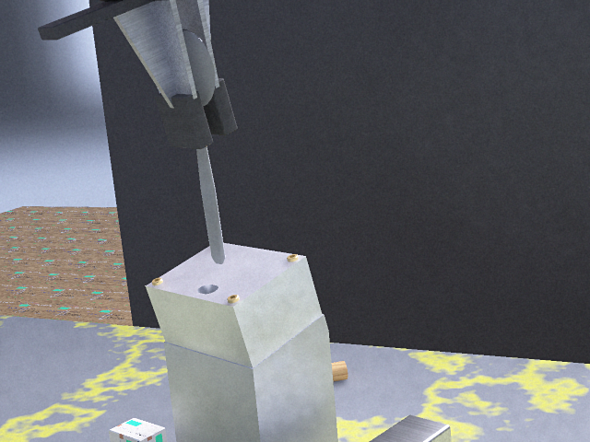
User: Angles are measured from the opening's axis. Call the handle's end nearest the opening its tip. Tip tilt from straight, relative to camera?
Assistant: 13° away from the camera.
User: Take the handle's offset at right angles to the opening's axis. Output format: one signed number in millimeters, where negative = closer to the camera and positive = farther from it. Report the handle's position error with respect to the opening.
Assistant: -5.1
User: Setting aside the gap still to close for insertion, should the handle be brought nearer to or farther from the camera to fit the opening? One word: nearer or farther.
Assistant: farther
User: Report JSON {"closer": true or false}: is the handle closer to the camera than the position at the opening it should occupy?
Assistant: {"closer": true}
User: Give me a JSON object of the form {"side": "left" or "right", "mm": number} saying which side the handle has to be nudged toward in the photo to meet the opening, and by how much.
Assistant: {"side": "left", "mm": 10.9}
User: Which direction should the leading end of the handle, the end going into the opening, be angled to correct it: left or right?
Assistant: right
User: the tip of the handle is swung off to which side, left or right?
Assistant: left
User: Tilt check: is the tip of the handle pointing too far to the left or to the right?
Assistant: left
